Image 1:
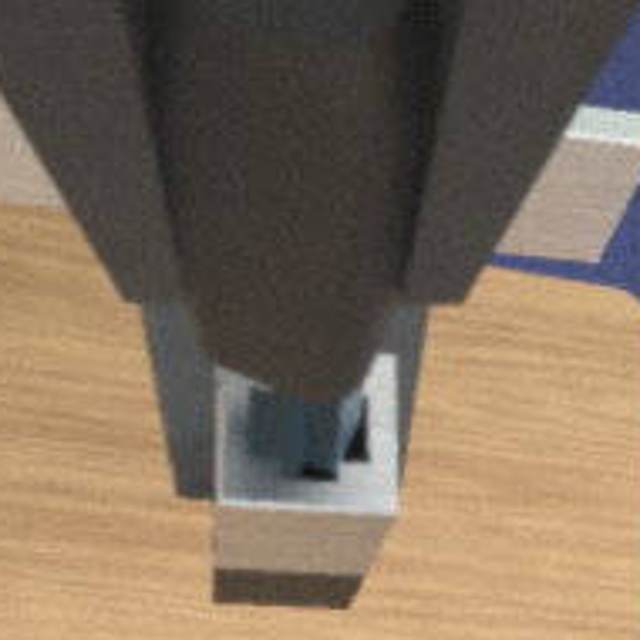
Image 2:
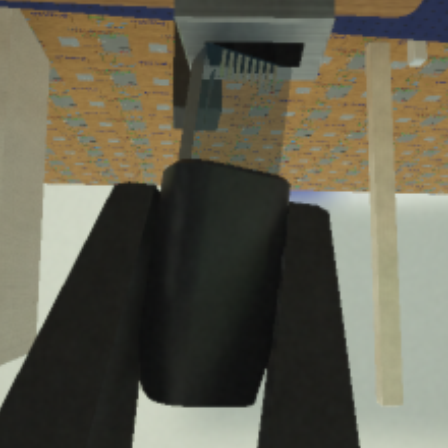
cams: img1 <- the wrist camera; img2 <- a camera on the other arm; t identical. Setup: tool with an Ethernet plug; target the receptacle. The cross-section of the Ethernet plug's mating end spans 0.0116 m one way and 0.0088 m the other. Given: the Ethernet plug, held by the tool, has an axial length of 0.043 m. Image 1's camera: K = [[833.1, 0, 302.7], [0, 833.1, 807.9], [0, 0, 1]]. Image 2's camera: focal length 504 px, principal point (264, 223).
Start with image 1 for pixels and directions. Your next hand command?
Tilt the Ethernet plug's back end 6.8° to the right, pivoting on its leading end. Twist it 23.0° anticlockwise, as seen from its back end. Shift the Ethernet plug 1.5 mm to the right and 0.9 mm further from the camera. Then guide it straight in.
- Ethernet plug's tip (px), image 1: (294, 425)
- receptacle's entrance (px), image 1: (309, 425)
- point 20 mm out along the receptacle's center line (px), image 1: (344, 280)
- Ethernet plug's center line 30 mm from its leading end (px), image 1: (293, 159)
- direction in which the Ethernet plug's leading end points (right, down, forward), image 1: [-0.01, 0.12, 0.99]
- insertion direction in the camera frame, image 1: [-0.13, 0.12, 0.98]
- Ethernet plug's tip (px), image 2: (241, 63)
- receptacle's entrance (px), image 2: (254, 55)
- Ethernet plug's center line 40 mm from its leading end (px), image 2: (200, 373)
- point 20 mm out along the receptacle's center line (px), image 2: (254, 207)
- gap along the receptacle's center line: 0.9 mm
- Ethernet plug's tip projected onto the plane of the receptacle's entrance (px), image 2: (241, 57)
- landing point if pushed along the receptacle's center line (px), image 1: (293, 430)
